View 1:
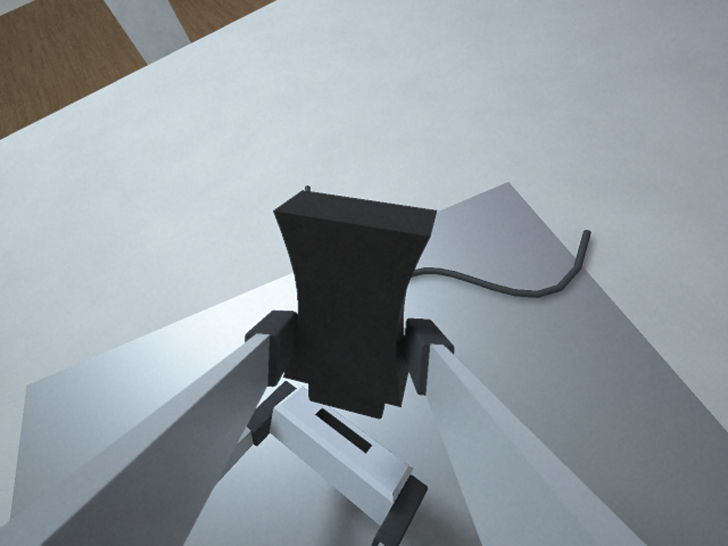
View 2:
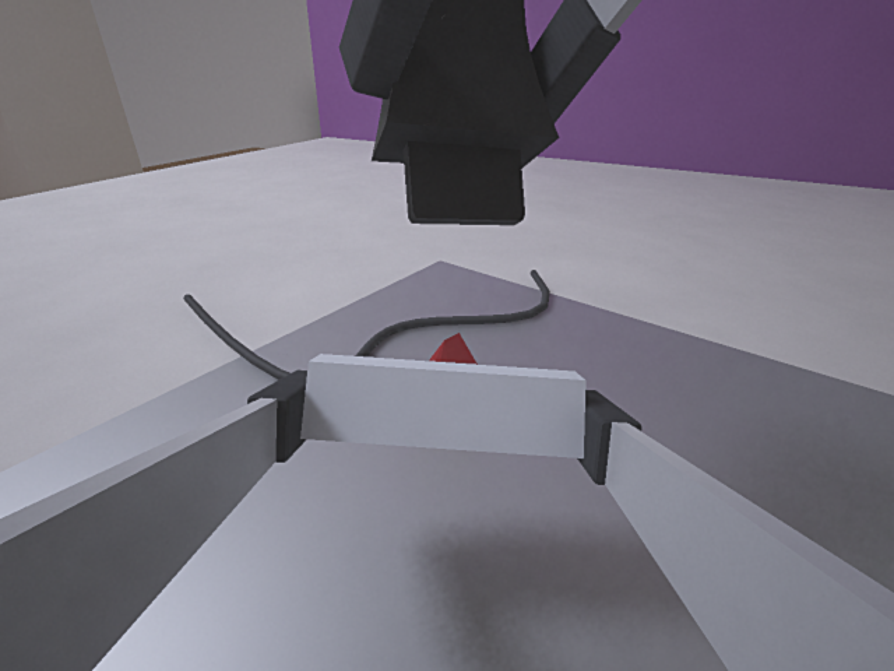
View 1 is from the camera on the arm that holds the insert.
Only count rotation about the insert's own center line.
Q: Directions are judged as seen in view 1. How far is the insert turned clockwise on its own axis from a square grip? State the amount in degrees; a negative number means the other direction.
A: 13.9
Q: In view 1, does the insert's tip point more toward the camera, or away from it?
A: Away
